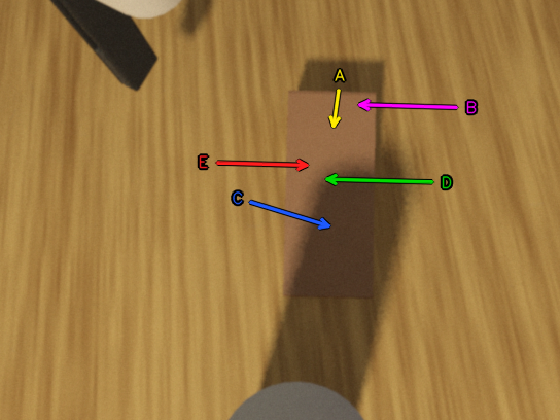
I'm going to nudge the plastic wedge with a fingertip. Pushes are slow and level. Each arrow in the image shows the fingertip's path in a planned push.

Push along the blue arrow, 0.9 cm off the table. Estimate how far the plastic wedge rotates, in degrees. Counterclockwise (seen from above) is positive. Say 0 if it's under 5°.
35
